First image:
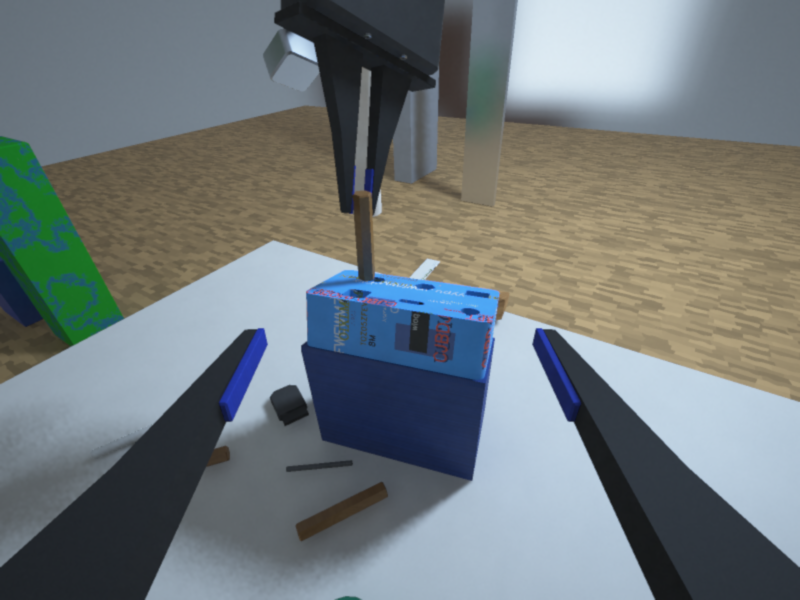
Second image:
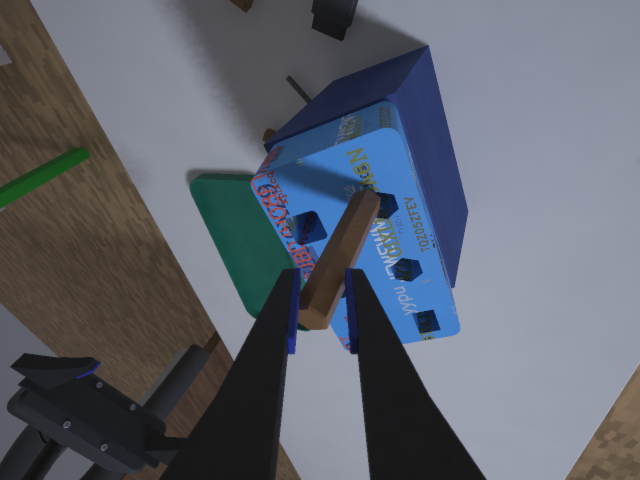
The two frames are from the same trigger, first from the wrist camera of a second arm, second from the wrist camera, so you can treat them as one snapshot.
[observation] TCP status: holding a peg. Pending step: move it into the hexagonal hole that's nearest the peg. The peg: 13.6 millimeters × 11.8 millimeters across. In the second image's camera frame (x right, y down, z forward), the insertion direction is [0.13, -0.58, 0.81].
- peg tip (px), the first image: (366, 277)
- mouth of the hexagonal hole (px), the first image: (376, 279)
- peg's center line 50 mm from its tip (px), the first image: (363, 218)
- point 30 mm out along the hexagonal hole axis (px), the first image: (377, 242)
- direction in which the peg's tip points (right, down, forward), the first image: [0.00, 0.82, 0.57]
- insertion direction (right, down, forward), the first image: [-0.06, 0.94, 0.33]
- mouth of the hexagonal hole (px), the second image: (382, 205)
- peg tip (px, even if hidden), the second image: (367, 199)
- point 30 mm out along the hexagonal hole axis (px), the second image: (382, 244)
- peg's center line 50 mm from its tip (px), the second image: (329, 279)
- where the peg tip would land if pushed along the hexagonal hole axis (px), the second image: (367, 198)
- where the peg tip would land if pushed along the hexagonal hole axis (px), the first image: (366, 280)
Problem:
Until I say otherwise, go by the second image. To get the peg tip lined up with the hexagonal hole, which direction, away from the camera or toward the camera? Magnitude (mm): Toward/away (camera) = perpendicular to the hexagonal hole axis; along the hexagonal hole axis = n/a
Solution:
away, 4 mm
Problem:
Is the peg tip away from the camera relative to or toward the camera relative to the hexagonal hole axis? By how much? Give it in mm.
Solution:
toward, 4 mm
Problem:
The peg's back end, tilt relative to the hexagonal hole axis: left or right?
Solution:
left
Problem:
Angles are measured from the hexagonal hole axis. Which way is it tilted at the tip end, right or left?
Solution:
right
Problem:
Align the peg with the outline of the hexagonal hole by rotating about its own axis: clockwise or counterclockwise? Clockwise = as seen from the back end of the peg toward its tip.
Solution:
counterclockwise
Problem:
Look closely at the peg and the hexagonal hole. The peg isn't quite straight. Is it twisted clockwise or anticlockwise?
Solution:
clockwise
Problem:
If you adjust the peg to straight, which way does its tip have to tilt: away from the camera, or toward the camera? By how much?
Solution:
Away from the camera, 7 degrees
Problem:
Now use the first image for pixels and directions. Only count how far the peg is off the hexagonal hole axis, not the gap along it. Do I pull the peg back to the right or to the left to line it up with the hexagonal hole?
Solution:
right
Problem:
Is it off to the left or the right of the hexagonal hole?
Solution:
left
